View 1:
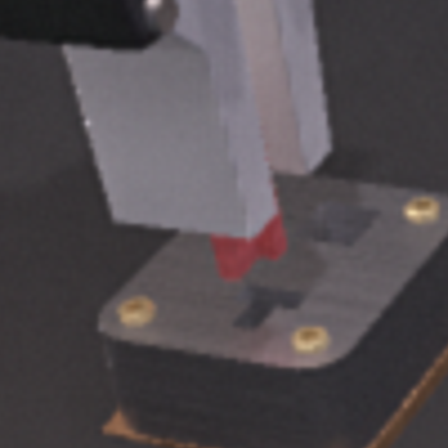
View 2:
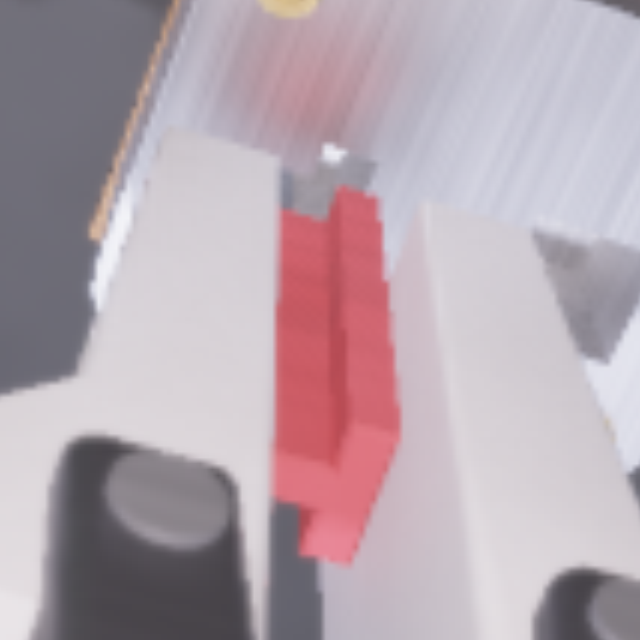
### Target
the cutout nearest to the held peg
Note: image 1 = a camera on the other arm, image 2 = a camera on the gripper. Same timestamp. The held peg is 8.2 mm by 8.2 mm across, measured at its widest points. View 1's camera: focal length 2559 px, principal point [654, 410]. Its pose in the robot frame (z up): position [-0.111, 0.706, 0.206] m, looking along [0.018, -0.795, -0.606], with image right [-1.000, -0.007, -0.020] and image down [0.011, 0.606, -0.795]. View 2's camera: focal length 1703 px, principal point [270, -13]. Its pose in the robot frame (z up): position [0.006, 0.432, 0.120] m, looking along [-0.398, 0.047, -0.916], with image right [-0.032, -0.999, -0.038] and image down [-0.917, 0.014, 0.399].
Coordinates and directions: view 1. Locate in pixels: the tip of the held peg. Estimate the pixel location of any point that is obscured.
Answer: [245, 263]

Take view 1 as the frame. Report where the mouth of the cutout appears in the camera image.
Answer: [260, 308]

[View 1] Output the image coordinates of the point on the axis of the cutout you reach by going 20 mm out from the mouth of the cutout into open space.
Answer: [232, 174]

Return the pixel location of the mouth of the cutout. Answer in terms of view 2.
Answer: [291, 198]

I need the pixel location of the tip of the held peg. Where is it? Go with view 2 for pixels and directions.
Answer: [299, 231]

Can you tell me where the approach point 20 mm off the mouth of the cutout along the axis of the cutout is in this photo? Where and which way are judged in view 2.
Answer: [290, 353]

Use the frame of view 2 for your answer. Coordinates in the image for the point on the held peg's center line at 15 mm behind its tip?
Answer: [298, 350]

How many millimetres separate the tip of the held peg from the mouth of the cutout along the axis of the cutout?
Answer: 7 mm

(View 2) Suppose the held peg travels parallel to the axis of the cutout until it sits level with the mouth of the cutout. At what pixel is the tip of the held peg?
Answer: [299, 186]

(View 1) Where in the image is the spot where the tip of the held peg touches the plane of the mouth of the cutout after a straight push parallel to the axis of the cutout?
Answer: [254, 306]

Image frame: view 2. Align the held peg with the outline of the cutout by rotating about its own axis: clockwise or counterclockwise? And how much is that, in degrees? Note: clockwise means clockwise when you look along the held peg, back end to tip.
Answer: clockwise, 2°

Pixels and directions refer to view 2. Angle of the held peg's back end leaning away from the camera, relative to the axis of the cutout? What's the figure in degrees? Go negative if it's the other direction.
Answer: -1
